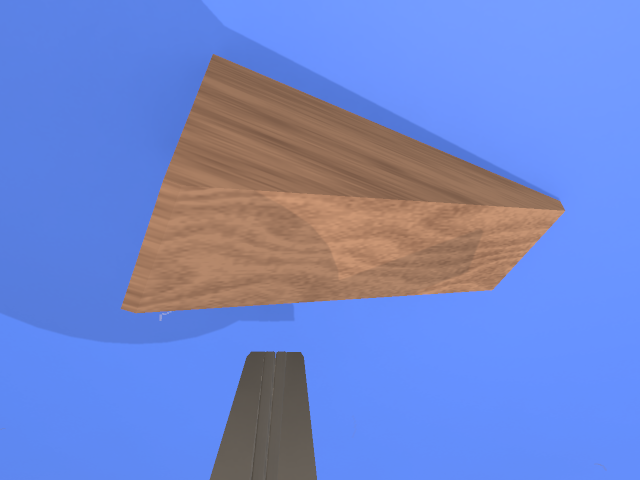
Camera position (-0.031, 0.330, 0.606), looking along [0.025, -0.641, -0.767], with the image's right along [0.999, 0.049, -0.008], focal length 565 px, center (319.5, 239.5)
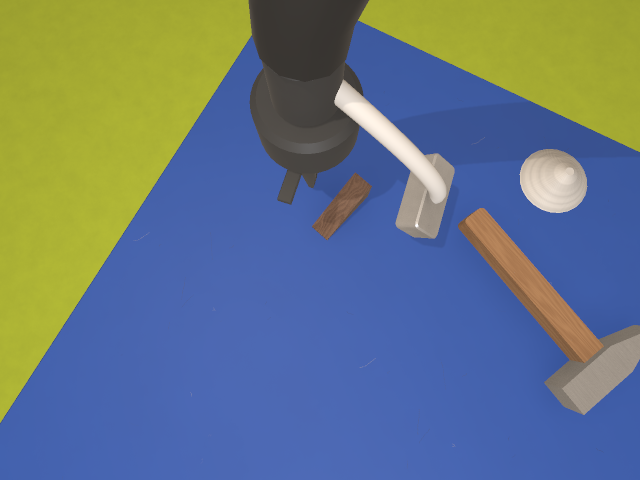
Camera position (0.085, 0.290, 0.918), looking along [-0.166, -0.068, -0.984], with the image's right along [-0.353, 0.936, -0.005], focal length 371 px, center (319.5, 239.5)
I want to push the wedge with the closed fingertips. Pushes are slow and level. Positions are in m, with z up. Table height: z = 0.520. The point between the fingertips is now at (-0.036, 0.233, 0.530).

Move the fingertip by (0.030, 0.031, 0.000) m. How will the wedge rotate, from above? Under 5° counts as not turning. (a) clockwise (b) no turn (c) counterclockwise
c

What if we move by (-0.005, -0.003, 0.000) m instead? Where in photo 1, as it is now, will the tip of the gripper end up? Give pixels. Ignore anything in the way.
(253, 366)

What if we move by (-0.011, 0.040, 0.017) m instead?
(192, 270)

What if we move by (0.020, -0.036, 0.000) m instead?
(356, 451)

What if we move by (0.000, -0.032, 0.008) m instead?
(274, 470)
